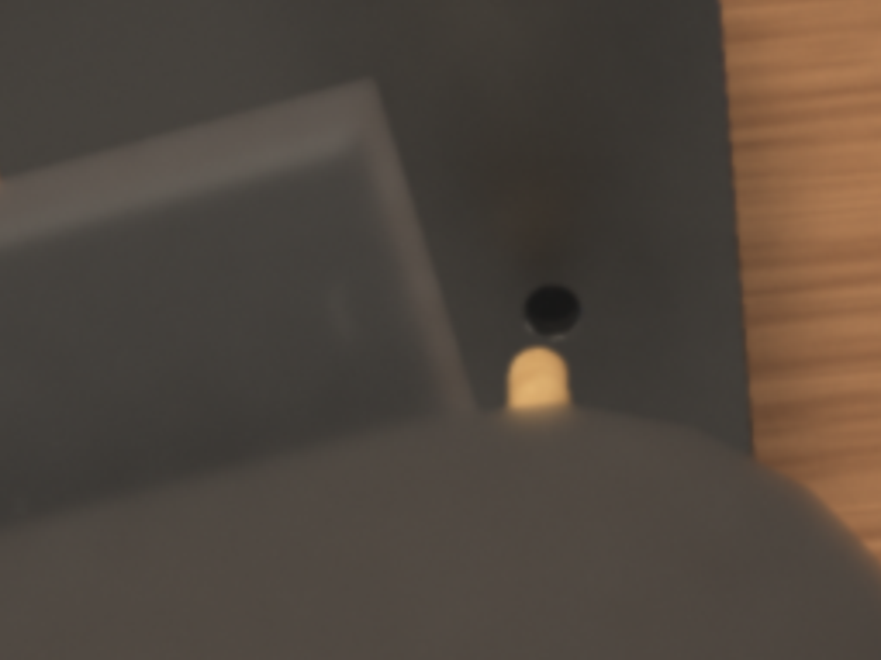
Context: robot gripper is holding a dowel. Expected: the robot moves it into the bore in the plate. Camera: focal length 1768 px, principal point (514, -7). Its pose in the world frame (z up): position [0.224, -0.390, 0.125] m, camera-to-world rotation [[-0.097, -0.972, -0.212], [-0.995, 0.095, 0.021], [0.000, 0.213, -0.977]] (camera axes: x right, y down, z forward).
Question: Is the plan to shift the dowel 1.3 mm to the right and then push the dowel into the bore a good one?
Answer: Yes. It's already straight, so go ahead.
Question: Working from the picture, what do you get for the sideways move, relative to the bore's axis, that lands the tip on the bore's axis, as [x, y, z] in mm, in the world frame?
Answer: [0.2, -1.4, 0.0]
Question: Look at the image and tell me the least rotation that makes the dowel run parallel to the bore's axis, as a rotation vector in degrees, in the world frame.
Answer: [0, 0, 0]
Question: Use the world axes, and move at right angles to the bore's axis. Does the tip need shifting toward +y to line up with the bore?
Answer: no
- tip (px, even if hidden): (538, 373)
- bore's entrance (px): (552, 312)
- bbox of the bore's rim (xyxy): [524, 286, 579, 338]
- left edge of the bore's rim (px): (524, 313)
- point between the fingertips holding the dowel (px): (514, 589)
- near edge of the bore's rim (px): (551, 286)
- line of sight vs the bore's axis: 22.6°
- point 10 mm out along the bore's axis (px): (554, 361)
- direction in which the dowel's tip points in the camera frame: [0.00, -0.21, 0.98]
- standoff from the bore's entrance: 11.5 mm
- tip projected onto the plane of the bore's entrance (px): (536, 315)
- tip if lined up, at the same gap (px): (555, 369)
